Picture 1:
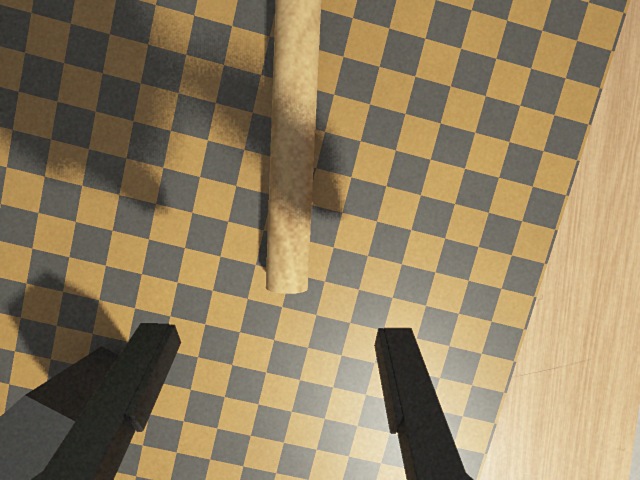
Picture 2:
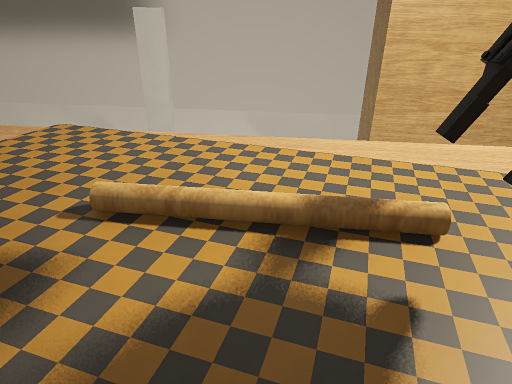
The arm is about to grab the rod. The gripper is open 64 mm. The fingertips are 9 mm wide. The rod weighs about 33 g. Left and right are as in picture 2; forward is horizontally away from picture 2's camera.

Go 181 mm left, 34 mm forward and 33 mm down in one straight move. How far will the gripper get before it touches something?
All the way
